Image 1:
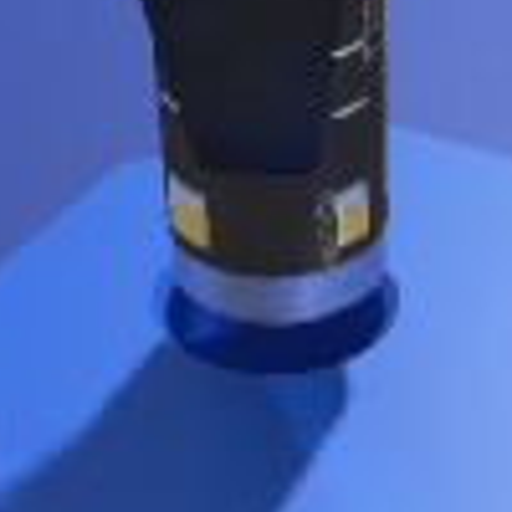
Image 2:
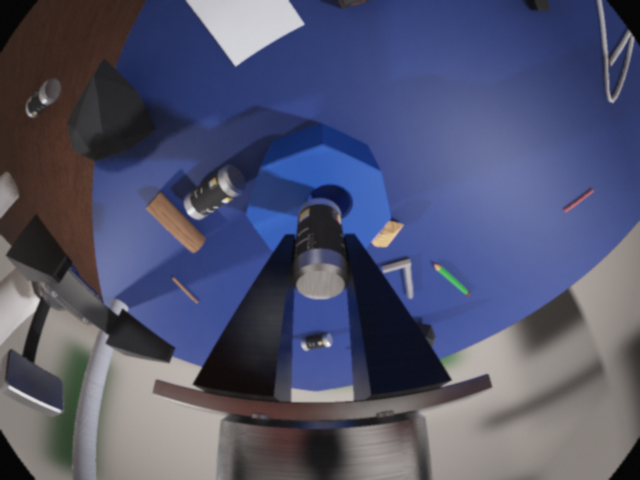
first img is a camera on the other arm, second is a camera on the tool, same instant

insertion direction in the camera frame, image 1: [0.02, 0.84, 0.55]
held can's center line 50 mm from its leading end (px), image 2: (320, 284)
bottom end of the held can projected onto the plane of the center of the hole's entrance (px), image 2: (319, 205)

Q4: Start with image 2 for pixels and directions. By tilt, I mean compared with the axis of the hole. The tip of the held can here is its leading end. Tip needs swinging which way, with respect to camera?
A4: Toward the camera.

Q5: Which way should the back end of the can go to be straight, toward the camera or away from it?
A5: Away from the camera, by 2.0°.
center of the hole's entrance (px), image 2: (329, 204)
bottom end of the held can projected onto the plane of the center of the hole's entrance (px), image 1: (281, 329)

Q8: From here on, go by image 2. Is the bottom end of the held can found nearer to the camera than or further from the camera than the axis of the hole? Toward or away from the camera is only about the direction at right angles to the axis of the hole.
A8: further

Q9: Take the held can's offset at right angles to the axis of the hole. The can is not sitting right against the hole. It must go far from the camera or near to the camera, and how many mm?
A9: Near to the camera, by 1.0 mm.
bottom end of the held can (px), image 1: (280, 271)
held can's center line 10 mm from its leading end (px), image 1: (276, 196)
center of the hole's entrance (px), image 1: (274, 298)
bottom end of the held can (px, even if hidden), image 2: (319, 214)
